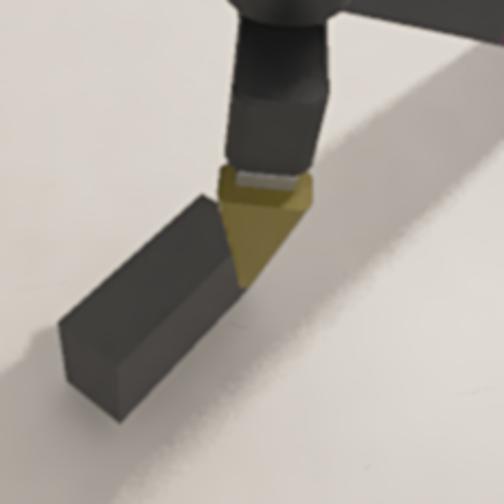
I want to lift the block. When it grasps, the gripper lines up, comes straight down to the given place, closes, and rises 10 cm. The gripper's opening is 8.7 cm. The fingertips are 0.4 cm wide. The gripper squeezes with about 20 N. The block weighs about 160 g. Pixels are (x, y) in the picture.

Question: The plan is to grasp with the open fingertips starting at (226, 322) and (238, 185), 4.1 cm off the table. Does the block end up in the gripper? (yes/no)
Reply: no
